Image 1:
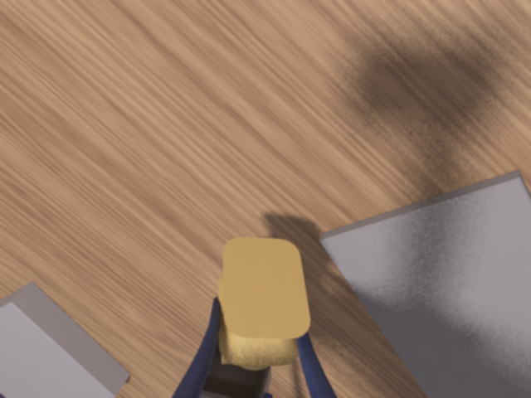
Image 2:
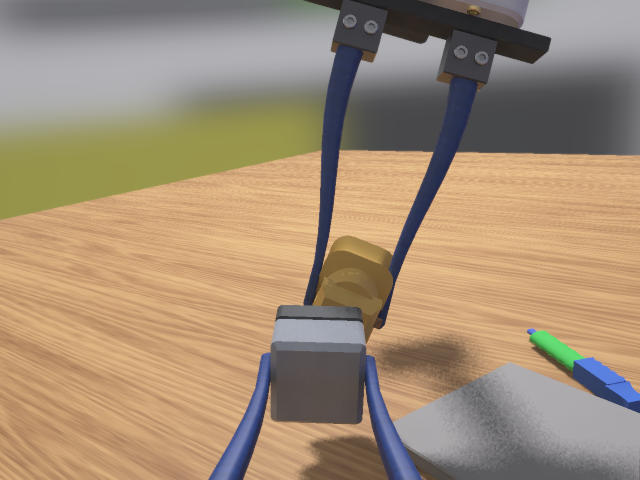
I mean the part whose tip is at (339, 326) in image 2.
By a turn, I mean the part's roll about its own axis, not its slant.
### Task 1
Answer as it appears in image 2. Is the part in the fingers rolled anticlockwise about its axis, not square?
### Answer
No

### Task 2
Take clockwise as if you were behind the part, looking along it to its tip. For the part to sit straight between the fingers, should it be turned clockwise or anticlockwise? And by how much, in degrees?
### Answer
5° clockwise
